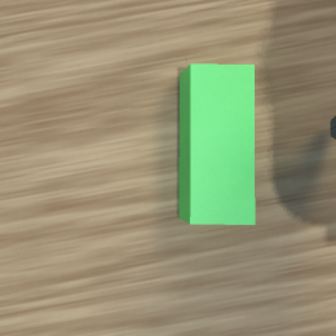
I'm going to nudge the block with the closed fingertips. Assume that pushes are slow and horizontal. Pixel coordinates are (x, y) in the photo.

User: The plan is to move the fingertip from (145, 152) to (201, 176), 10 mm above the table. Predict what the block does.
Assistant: It slides, and turns counterclockwise by about 15° (seen from above).

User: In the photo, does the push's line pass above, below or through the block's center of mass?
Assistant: Below it

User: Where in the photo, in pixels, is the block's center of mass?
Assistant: (215, 145)
